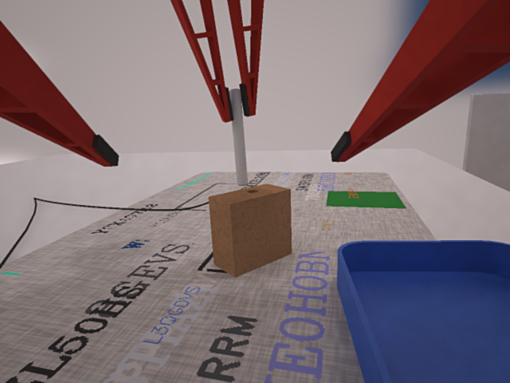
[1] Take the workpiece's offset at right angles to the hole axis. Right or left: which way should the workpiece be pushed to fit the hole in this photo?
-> It should be pushed to the right.
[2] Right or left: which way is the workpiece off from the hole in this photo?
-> It's off to the left.
